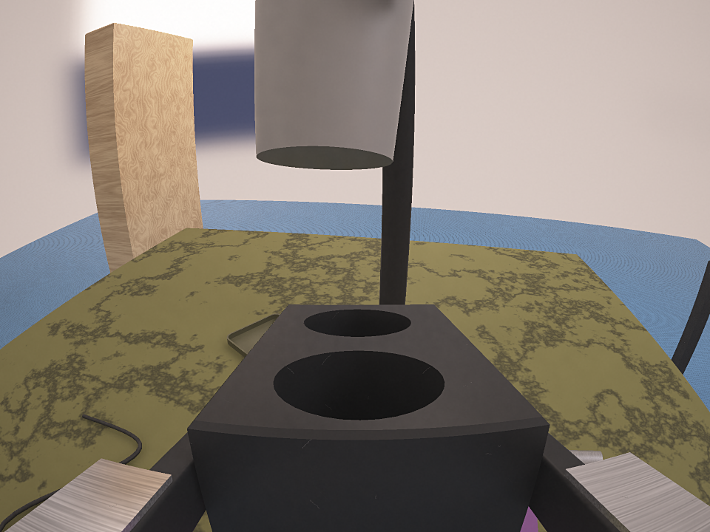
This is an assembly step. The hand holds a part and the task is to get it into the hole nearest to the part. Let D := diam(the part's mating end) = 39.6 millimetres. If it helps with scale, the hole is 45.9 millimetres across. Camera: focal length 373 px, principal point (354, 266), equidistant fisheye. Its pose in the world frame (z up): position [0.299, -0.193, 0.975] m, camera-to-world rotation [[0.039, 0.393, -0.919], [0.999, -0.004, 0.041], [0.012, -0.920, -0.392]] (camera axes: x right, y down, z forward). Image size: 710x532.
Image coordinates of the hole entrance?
(358, 378)
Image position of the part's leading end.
(324, 159)
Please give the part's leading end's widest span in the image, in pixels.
136 px
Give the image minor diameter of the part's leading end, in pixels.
23 px
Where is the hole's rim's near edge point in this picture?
(364, 420)
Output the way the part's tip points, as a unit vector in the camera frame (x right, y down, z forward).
[-0.04, 0.99, 0.11]
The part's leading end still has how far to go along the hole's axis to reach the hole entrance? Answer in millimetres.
59.9 mm
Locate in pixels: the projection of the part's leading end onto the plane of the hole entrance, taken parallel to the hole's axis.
(326, 359)
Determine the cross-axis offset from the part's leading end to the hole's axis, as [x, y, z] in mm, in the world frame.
[14.2, 9.4, 4.3]
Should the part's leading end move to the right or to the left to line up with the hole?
Right
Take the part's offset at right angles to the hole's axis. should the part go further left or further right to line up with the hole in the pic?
further right
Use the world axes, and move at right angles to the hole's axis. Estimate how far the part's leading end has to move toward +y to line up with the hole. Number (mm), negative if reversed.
9.4
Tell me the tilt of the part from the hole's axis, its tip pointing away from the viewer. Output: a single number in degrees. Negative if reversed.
0
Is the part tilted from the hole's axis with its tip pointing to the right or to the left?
Left
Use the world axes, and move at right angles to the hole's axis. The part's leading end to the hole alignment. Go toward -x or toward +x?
+x
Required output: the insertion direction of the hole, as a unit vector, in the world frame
[0.29, 0.00, -0.96]
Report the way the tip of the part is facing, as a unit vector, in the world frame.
[0.28, -0.04, -0.96]
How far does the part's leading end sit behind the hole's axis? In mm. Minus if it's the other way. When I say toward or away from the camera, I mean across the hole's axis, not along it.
14.8
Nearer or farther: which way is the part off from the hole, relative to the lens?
Farther
